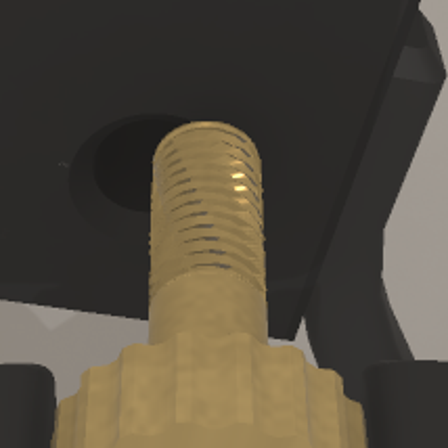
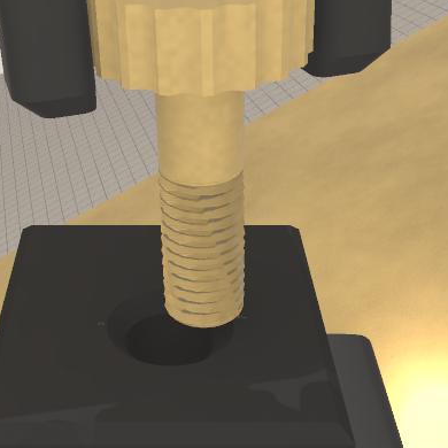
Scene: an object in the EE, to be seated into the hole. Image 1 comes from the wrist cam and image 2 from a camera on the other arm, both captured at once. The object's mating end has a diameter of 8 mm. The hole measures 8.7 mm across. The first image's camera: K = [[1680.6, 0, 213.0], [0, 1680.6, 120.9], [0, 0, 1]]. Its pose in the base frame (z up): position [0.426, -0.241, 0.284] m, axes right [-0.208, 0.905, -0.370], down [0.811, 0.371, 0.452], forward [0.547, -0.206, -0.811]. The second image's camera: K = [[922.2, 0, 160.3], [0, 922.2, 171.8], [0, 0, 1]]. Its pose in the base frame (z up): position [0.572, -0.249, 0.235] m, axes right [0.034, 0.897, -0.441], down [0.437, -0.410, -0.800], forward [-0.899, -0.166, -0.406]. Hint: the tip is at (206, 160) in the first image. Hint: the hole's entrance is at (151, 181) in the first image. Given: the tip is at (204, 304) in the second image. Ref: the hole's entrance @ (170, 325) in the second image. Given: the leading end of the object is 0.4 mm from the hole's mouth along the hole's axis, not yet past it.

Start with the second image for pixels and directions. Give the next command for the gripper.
Tilt the object's tail end 2° right and 3° to the far side, pivoting on its tip. Move the object 3.3 mm left and 3.1 mm to the near side. Then guide it straight in.
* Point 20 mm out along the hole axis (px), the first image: (162, 371)
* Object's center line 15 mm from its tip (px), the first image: (207, 303)
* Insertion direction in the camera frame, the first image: [-0.06, -0.58, 0.81]
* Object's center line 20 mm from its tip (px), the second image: (199, 123)
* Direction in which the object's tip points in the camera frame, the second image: [0.04, 0.87, 0.49]
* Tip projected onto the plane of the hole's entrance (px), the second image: (204, 307)
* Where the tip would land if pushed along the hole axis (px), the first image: (206, 157)
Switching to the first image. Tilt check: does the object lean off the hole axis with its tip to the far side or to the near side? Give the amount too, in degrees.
2° to the near side
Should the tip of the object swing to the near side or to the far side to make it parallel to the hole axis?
Far side
